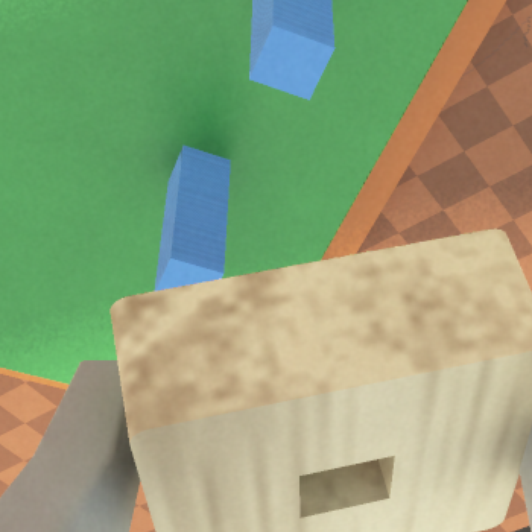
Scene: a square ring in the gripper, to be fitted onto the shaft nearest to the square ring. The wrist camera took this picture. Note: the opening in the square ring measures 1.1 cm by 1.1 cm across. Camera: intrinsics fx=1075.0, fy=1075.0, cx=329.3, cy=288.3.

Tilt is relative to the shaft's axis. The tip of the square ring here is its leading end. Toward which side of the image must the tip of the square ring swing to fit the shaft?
Right

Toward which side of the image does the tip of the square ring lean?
Left

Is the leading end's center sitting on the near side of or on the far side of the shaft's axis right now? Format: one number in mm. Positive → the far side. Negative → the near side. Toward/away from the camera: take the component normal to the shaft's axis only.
+9.5

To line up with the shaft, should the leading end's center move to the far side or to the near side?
near side

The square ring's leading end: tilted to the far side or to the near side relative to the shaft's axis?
near side

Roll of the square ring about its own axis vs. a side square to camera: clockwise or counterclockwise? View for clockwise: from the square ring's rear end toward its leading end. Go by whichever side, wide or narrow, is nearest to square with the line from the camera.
clockwise

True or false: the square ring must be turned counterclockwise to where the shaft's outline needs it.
False

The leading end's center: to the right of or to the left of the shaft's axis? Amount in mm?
right, 2.3 mm

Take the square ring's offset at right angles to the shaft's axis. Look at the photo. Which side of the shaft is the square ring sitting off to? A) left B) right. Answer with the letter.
B
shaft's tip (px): (291, 63)
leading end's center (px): (314, 369)
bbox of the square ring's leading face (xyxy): [106, 223, 508, 486]
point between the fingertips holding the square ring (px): (330, 405)
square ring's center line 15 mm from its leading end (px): (343, 476)
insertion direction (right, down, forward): [-0.03, -0.69, 0.72]
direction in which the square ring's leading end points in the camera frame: [-0.23, -0.78, 0.58]
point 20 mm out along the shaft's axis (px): (292, 139)
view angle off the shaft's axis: 32°
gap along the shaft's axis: 55.6 mm
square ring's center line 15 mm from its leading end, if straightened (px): (316, 467)
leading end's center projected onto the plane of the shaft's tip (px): (307, 114)
